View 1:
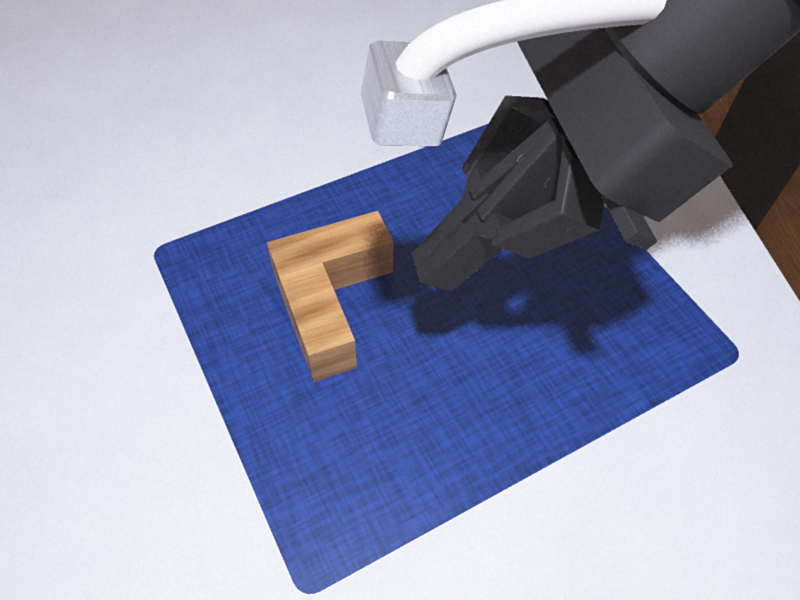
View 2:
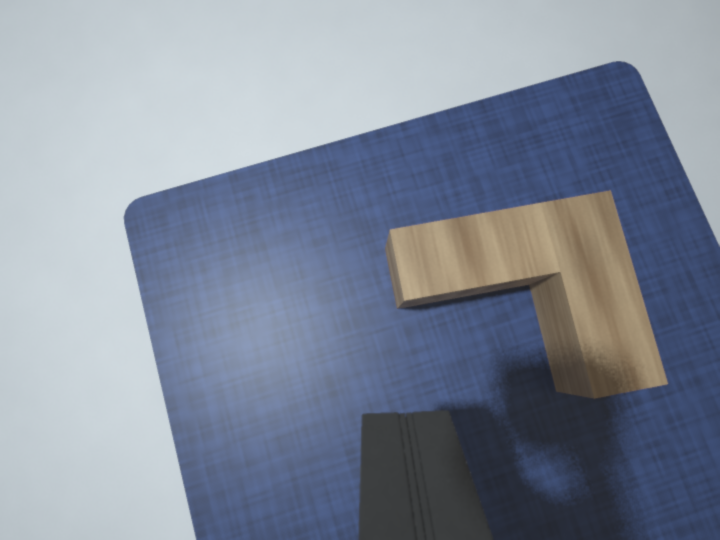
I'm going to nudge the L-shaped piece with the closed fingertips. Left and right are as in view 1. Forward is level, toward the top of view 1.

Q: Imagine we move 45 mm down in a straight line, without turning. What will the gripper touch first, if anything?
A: Nothing
